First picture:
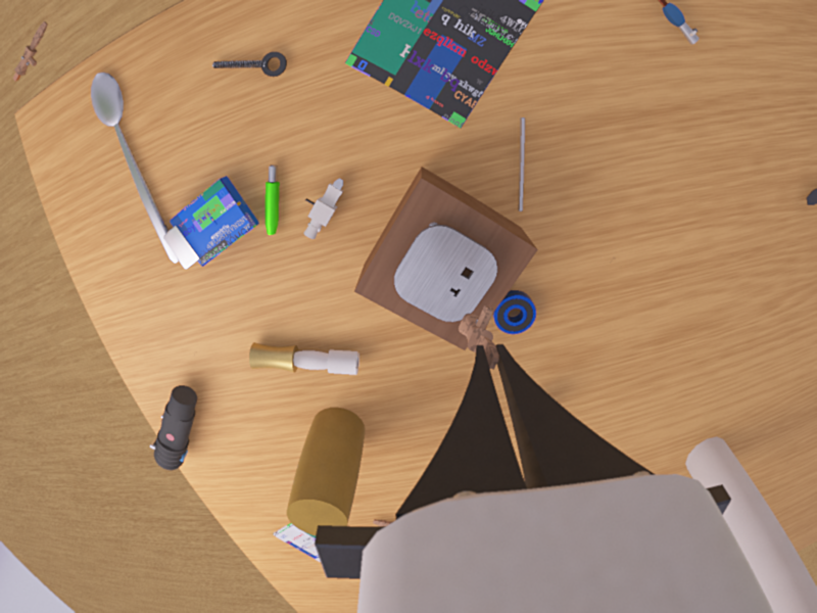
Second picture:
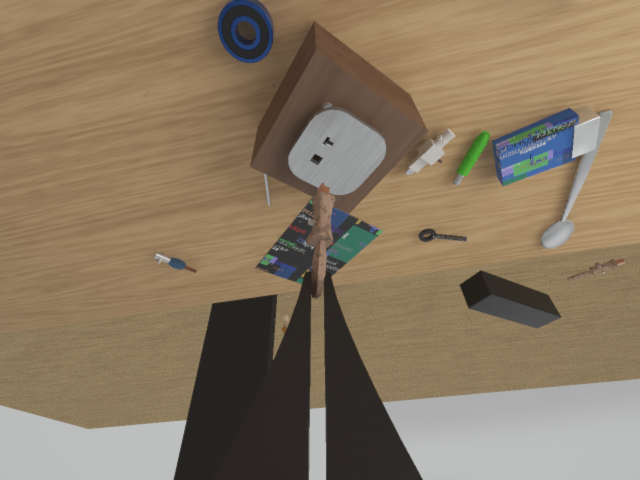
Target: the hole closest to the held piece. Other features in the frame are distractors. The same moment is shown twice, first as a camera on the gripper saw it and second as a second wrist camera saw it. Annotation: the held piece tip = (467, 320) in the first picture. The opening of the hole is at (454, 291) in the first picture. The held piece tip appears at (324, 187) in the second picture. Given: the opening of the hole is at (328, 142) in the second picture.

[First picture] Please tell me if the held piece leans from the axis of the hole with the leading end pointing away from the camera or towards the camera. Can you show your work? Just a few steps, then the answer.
If it were straight, the held piece would be seen about 28° from end-on
It's seen about 19° from end-on
Its tail end leans 28 - 19 = 9° towards the camera, so its leading end points away from the camera
Answer: Away
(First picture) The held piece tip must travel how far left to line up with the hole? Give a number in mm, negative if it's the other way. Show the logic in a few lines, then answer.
Leading end at (467, 320), hole at (454, 291)
Gap along the axis ≈ 35.5 mm
Pushed straight in, it lands at (461, 289)
Its miss has a component of 7.3 px right
Scale that way ≈ 1.9 px/mm
Offset = 7.3 / 1.9 = 3.8 mm
Answer: 3.8
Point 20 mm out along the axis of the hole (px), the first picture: (457, 307)
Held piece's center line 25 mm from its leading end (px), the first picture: (478, 337)
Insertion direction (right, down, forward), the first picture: [0.04, -0.42, 0.91]
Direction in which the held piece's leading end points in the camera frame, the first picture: [-0.05, -0.24, 0.97]
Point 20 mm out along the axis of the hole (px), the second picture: (330, 164)
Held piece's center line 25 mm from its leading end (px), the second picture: (321, 232)
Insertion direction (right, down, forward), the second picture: [-0.03, -0.76, 0.65]
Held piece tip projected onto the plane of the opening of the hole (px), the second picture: (321, 144)
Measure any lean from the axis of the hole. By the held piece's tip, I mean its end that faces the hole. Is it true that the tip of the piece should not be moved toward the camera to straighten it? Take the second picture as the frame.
Yes
